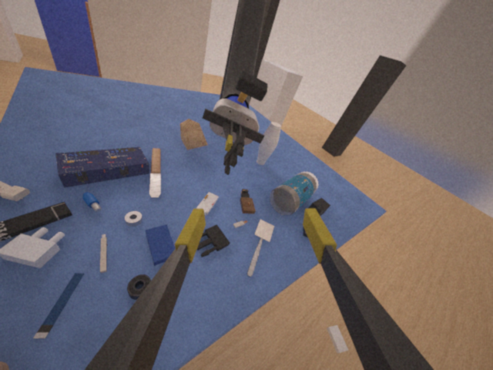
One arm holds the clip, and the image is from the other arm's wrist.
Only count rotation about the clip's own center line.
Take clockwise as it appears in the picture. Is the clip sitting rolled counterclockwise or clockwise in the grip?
clockwise
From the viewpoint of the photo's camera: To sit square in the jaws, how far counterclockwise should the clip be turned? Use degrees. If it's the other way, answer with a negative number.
+10
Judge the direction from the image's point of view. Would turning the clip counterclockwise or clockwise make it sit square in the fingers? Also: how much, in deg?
10° counterclockwise
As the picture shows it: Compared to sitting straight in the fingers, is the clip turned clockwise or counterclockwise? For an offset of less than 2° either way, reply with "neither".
clockwise
